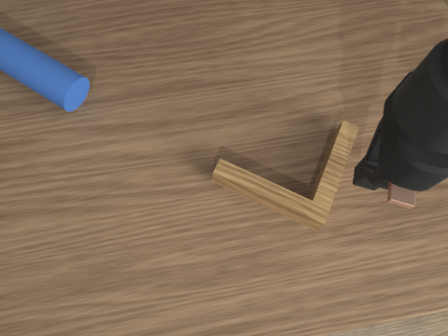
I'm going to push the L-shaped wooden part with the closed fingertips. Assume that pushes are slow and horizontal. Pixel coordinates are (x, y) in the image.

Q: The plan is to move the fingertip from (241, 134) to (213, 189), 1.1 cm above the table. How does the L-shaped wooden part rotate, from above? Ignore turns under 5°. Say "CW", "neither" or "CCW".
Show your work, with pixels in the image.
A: In the image, it goes mostly down.
The center of mass is at (298, 181).
The push's line passes left of the center of mass.
Pushing down, left of the center of mass, turns it counterclockwise.
Answer: CCW
